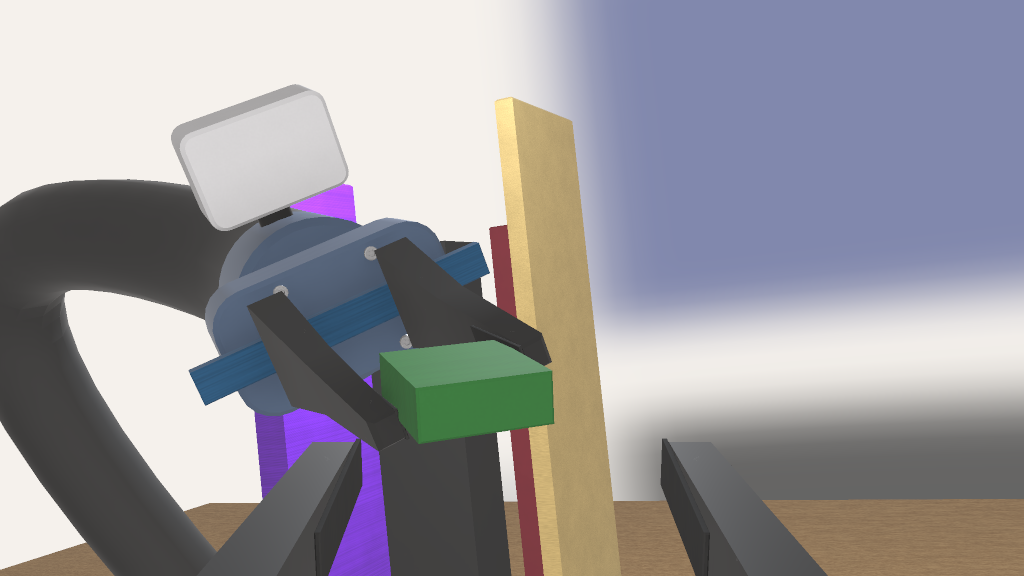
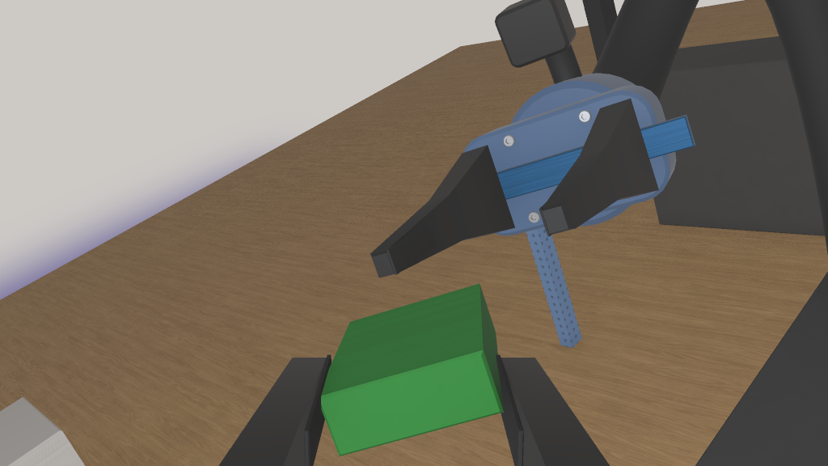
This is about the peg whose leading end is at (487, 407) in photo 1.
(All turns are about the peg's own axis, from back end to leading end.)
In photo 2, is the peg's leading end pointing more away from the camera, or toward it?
Away

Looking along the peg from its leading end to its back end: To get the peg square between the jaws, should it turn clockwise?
No
